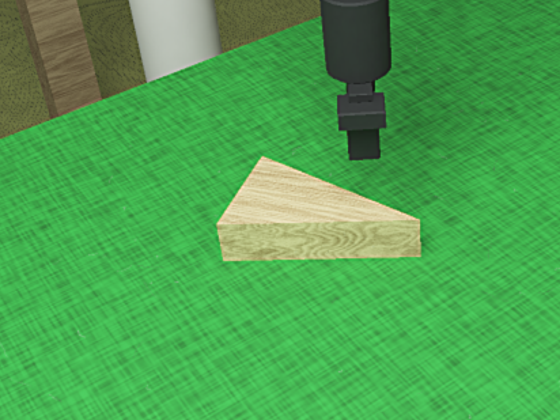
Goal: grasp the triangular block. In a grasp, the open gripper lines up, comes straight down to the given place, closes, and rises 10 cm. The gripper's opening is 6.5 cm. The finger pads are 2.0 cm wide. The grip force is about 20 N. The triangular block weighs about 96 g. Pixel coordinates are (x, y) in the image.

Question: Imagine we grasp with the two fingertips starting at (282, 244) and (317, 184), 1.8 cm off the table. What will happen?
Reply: It's held firmly, and lifts cleanly.
